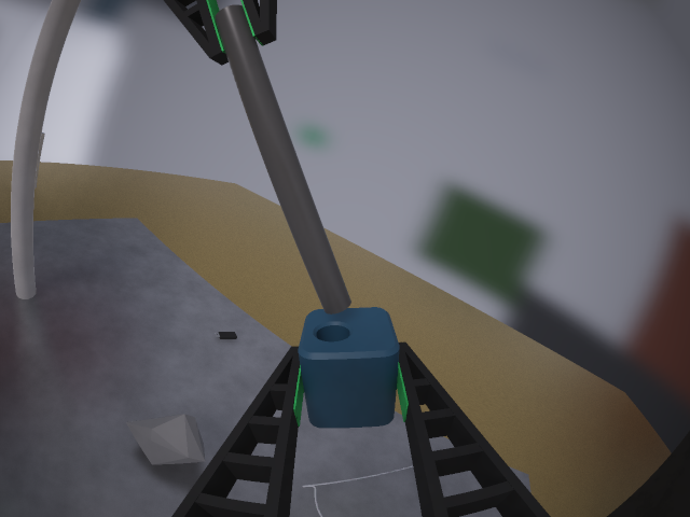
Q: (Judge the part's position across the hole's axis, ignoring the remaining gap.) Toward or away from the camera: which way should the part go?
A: Toward the camera

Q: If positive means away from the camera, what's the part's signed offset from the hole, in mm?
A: +1.9 mm

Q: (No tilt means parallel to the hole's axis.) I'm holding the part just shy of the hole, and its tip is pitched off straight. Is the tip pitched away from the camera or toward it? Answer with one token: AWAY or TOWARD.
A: AWAY

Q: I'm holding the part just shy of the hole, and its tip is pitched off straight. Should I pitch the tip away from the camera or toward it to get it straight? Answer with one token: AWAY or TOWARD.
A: TOWARD

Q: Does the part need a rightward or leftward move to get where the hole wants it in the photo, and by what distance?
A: Leftward, 2.2 mm

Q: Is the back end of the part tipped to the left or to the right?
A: left

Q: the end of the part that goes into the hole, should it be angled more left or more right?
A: left

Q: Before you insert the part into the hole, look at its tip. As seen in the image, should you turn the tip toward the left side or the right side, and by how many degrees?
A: The left side, 17 degrees
